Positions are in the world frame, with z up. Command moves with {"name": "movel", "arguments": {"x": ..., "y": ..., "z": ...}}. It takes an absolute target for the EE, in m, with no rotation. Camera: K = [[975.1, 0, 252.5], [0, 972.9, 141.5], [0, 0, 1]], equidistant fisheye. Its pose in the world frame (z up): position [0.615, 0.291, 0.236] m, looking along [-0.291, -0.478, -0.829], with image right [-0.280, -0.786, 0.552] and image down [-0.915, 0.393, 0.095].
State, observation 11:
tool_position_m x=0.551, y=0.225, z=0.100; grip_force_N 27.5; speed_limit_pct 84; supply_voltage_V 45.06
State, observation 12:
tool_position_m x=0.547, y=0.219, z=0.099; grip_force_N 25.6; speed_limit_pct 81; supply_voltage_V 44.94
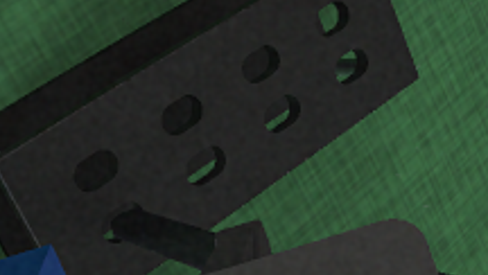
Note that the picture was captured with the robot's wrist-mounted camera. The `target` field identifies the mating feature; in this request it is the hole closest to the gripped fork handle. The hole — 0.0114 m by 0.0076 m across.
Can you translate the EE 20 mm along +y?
{"name": "movel", "arguments": {"x": 0.547, "y": 0.239, "z": 0.099}}
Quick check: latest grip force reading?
25.6 N
